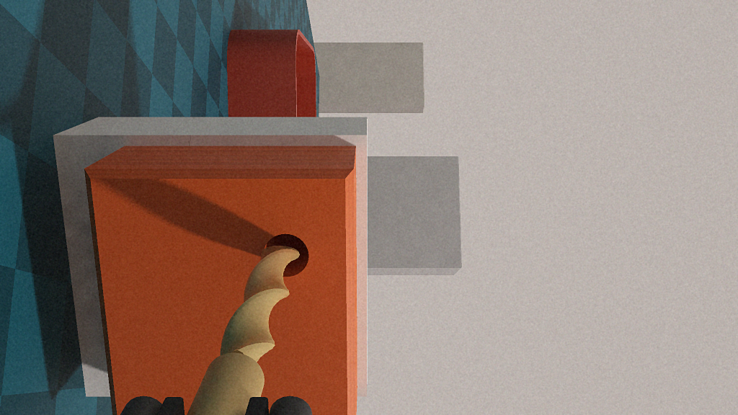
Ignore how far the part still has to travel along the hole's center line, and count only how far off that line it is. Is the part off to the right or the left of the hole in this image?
The left

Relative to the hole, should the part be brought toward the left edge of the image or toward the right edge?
It should be brought toward the right edge.

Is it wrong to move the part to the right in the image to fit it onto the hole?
No
